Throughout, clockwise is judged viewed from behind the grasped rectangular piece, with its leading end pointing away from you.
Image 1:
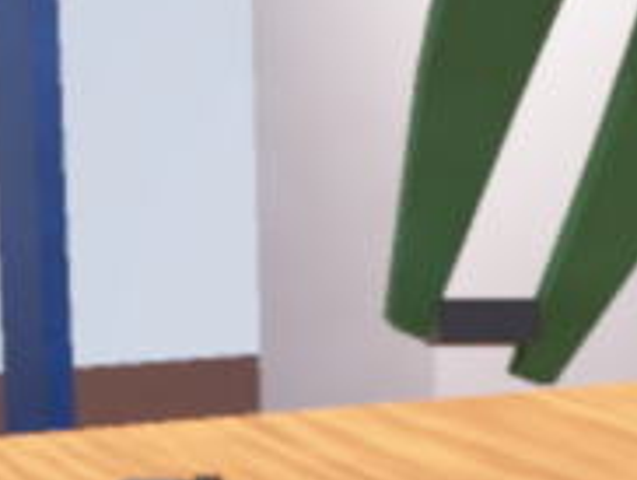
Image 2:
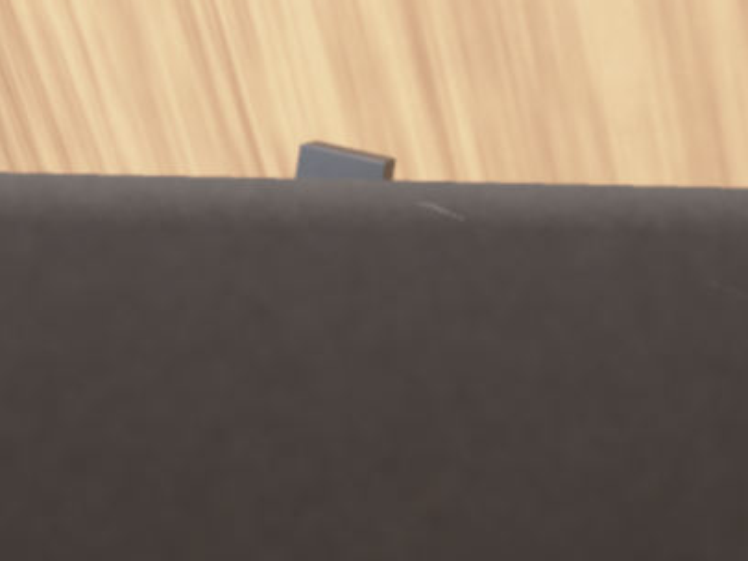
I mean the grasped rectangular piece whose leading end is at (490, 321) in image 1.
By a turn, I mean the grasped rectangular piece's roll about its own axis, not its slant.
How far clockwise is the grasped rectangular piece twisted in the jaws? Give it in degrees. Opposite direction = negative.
22
